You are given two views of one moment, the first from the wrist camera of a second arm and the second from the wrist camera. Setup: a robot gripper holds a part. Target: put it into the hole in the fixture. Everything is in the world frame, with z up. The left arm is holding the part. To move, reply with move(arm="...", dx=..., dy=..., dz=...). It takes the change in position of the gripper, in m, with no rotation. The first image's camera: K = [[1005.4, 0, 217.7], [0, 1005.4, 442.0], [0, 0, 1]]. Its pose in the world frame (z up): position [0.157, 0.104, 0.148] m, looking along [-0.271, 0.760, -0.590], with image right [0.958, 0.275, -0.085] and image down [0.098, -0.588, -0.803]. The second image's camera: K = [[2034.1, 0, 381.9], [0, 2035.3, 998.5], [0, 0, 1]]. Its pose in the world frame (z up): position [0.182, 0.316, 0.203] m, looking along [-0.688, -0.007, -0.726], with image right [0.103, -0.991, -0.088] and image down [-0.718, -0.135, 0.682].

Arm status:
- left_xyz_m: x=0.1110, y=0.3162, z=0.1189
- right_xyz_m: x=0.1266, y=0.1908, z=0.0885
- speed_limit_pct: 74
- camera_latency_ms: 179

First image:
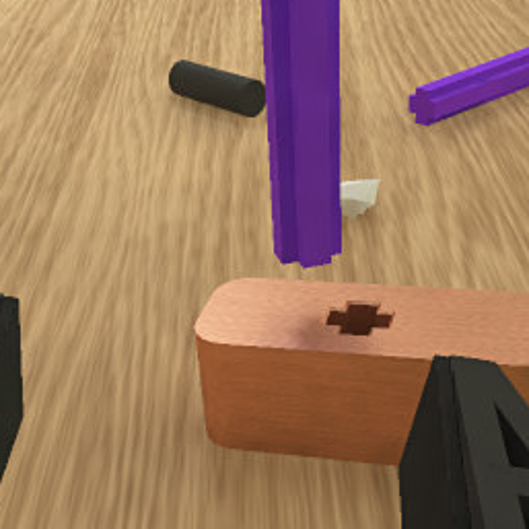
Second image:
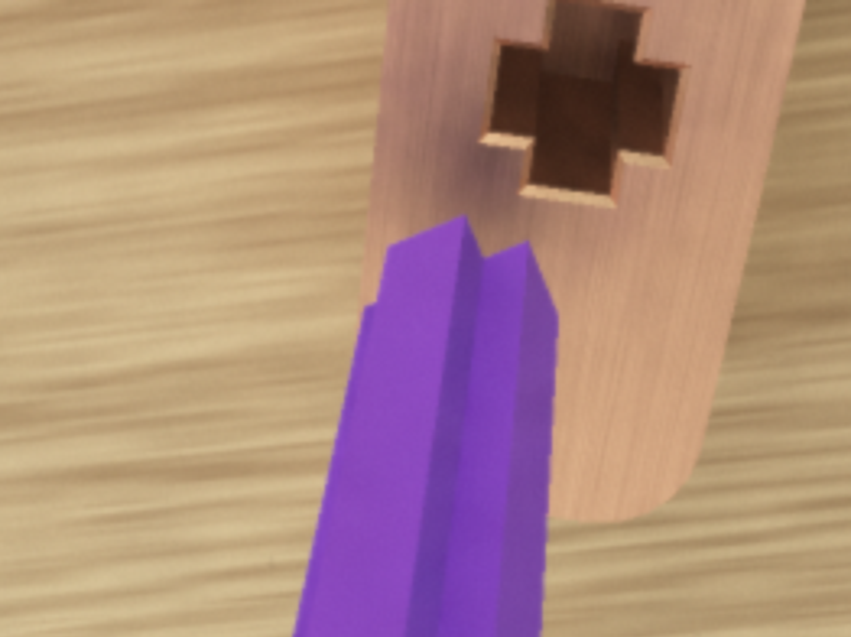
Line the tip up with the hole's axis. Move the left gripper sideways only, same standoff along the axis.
move(arm="left", dx=0.0134, dy=-0.0076, dz=0.0000)

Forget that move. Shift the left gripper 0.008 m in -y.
move(arm="left", dx=0.0000, dy=-0.0080, dz=0.0000)
